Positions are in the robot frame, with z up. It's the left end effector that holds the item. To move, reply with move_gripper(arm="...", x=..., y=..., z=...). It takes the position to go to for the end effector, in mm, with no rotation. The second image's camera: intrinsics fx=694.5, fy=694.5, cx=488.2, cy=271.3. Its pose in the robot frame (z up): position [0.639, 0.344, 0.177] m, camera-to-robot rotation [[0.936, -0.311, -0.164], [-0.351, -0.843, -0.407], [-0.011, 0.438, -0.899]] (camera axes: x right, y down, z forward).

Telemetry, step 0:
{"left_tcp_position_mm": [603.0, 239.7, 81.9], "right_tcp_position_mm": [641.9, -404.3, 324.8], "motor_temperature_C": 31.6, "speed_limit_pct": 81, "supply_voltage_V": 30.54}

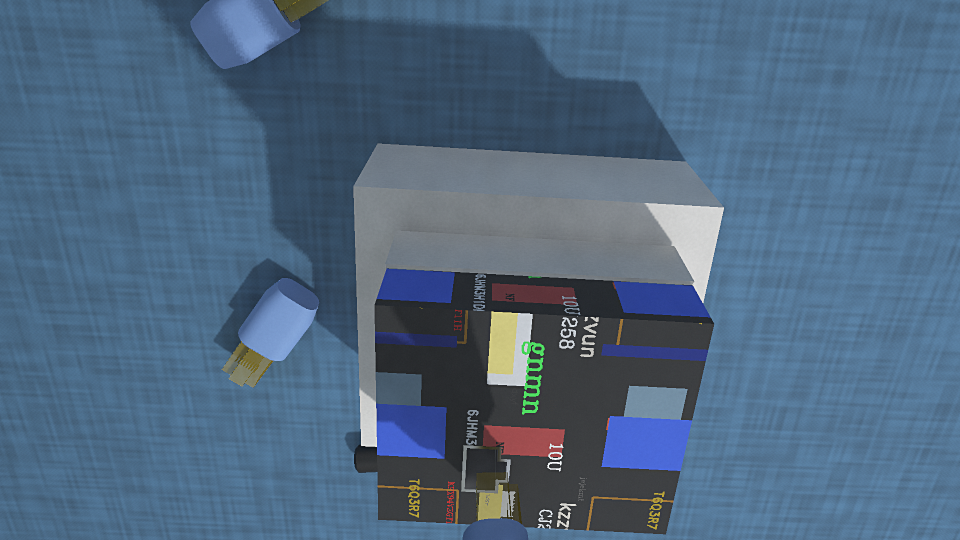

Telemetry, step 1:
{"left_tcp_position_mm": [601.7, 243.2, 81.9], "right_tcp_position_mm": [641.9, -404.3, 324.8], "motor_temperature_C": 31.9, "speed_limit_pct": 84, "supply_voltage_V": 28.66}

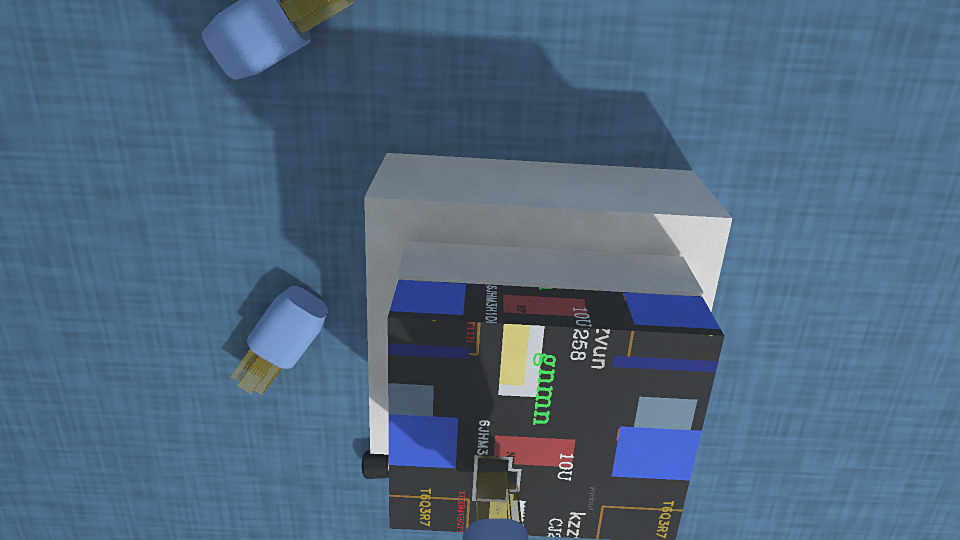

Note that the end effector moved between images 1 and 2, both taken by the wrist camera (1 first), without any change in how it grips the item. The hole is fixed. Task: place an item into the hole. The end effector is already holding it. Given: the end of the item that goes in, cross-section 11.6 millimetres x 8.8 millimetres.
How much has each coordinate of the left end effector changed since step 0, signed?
[-1.3, 3.5, 0.0]
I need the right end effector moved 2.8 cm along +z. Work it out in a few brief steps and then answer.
Now at [641.9, -404.3, 324.8]
Move by [0.0, 0.0, 28.0]
x: 641.9 + 0.0 = 641.9
y: -404.3 + 0.0 = -404.3
z: 324.8 + 28.0 = 352.8
Answer: move_gripper(arm="right", x=641.9, y=-404.3, z=352.8)
